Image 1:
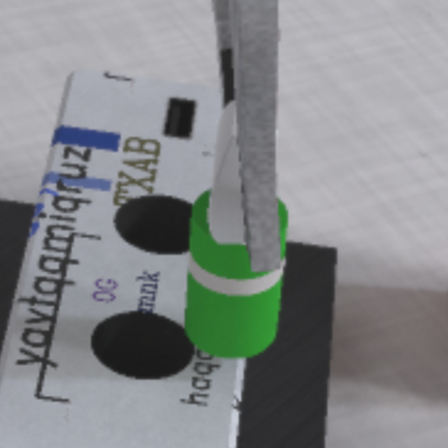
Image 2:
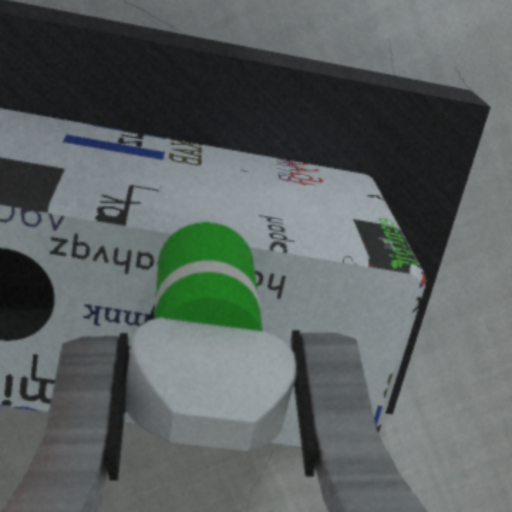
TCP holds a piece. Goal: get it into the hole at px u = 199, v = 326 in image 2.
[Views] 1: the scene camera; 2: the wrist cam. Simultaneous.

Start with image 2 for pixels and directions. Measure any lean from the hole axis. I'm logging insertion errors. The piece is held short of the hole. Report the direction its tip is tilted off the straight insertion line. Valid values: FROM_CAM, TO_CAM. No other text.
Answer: TO_CAM
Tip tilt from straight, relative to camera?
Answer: 4° toward the camera.
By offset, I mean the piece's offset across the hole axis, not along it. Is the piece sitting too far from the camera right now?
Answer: No
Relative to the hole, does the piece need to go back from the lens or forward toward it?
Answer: Back from the lens, 13.6 mm.
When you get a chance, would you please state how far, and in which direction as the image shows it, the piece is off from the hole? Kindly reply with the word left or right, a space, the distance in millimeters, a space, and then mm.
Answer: right 1.0 mm
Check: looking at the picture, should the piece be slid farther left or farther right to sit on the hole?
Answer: Farther left
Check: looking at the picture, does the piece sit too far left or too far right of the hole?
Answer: Too far right
